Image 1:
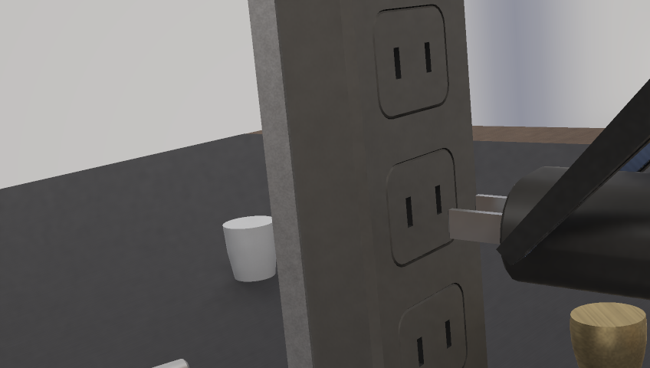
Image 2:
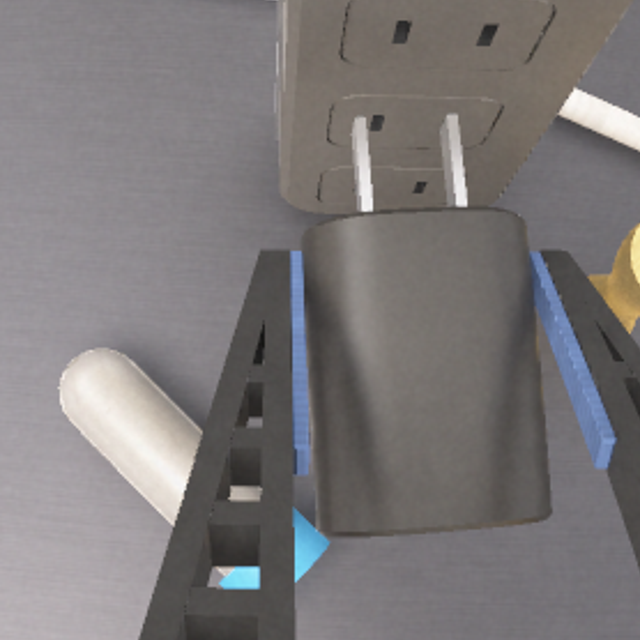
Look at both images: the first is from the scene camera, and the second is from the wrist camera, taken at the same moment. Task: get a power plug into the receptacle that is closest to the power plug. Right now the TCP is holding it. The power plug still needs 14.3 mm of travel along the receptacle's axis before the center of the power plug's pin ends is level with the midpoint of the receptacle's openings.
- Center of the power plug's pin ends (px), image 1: (462, 215)
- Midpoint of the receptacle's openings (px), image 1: (424, 205)
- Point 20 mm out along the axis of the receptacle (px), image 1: (501, 211)
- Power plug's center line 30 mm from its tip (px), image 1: (598, 229)
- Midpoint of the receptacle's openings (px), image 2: (444, 33)
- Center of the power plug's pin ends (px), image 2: (403, 121)
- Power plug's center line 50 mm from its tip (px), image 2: (432, 486)
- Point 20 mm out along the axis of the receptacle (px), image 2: (453, 161)
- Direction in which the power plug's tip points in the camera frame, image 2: [-0.05, -0.98, 0.21]
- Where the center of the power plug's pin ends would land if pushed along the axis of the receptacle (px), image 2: (399, 31)
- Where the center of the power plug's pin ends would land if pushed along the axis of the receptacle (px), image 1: (408, 211)
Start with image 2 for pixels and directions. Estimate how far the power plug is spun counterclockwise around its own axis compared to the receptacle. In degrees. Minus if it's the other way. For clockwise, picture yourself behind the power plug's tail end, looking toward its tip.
1
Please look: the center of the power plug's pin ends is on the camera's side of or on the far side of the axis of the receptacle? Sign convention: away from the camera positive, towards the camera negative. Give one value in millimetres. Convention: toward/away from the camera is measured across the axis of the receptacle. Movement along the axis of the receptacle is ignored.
-1.4
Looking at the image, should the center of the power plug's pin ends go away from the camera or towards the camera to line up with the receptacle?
Away
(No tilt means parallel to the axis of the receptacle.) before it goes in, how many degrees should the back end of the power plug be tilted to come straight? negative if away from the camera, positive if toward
+3°
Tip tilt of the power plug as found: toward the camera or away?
As found, the tip is tilted 3° toward the camera.
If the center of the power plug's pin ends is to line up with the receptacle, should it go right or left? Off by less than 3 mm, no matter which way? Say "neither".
Right
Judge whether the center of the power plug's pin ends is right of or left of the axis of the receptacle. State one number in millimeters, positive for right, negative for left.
-6.6
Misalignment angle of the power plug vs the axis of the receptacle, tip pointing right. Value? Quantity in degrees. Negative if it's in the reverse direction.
-3
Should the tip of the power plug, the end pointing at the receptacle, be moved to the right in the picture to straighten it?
Yes
